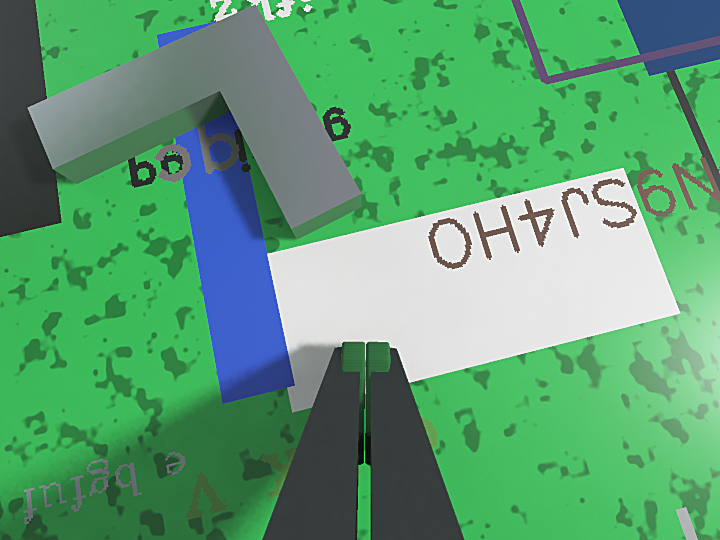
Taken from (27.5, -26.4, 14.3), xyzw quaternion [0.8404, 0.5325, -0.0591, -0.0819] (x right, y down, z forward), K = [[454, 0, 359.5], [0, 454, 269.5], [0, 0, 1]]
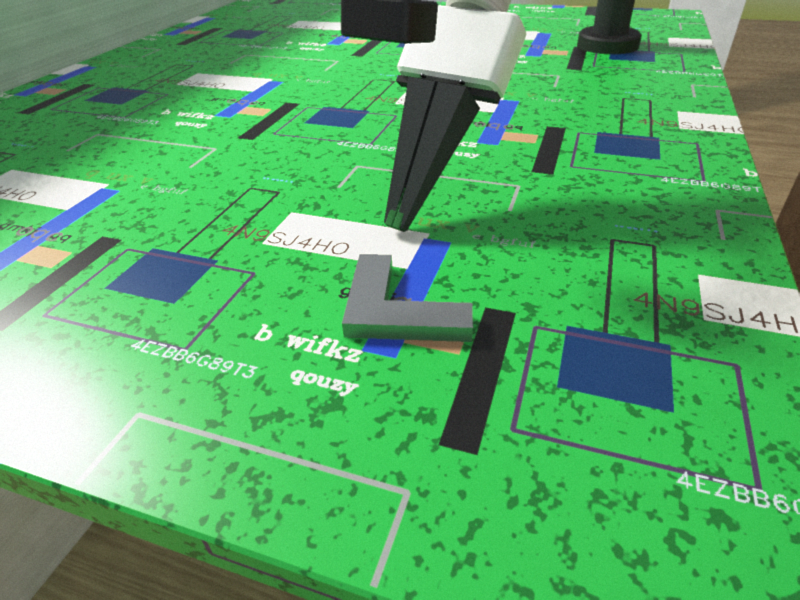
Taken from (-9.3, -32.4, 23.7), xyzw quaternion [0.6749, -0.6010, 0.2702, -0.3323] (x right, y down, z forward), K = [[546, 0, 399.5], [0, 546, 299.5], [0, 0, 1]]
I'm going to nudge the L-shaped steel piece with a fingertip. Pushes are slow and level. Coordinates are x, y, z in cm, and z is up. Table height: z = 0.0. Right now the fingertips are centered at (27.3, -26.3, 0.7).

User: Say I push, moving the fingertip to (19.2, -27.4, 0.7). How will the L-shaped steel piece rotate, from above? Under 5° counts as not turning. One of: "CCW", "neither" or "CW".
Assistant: neither
